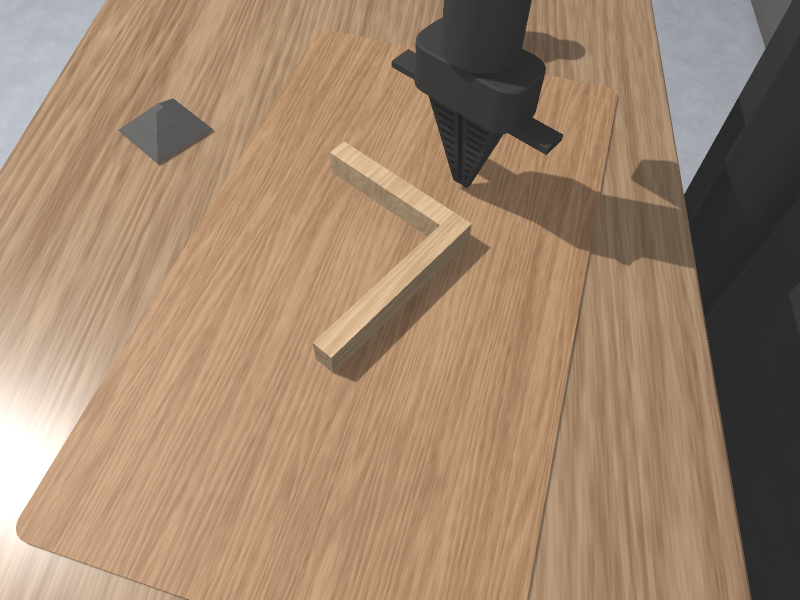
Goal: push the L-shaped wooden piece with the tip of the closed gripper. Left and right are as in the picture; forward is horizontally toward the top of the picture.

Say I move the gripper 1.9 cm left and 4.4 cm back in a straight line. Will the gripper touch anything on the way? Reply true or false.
true
